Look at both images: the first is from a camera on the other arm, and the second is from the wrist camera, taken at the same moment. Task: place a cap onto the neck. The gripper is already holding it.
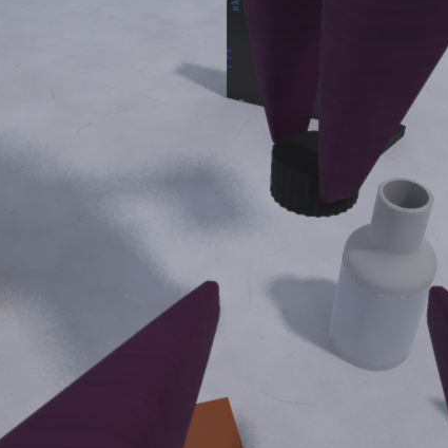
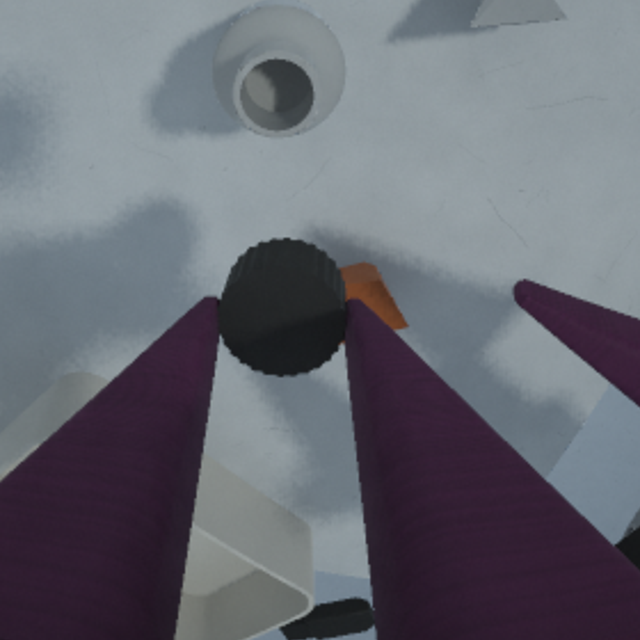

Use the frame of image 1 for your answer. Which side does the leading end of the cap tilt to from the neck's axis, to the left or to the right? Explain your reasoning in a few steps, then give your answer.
Leading end at (314, 191)
10 mm back along its center line: (317, 162)
If it were straight, that would be at (317, 163)
The difference has a component of 1.1 px to the left
At about 3.5 px/mm, that's 1.1 / 3.5 = 0.3 mm
Its rear end leans asin(0.3 / 10) = 2° that way, so its leading end points to the right
Answer: Right
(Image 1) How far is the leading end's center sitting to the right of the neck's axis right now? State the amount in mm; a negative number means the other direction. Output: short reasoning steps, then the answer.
Leading end at (314, 191), neck at (405, 193)
Gap along the axis ≈ 15.1 mm
Pushed straight on, it lands at (309, 229)
Its miss has a component of 87.7 px to the left
Scale that way ≈ 3.06 px/mm
Offset = 87.7 / 3.06 = 28.7 mm
Answer: -28.7
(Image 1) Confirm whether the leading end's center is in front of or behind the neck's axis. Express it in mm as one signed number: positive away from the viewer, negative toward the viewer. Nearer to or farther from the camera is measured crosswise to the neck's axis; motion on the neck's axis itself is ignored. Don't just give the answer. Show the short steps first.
Leading end at (314, 191), neck at (405, 193)
Gap along the axis ≈ 15.1 mm
Pushed straight on, it lands at (309, 229)
Its miss has a component of 53.4 px toward the viewer
Scale that way ≈ 1.9 px/mm
Offset = 53.4 / 1.9 = 28.1 mm
Answer: -28.1
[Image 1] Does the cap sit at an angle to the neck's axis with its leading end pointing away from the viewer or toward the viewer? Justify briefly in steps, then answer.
If it were straight, the cap would be seen about 53° from end-on
It's seen about 57° from end-on
Its rear end leans 57 - 53 = 4° away from the viewer, so its leading end points toward the viewer
Answer: Toward
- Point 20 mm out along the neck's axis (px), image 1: (417, 145)
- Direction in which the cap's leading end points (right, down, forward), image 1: [-0.08, 0.84, 0.54]
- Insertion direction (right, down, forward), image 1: [-0.10, 0.80, 0.59]
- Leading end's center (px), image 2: (286, 292)
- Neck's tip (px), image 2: (277, 95)
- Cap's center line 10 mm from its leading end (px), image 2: (282, 315)
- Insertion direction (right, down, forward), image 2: [0.02, -0.33, 0.94]
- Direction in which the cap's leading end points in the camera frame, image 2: [0.09, -0.31, 0.95]
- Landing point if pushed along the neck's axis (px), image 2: (286, 261)
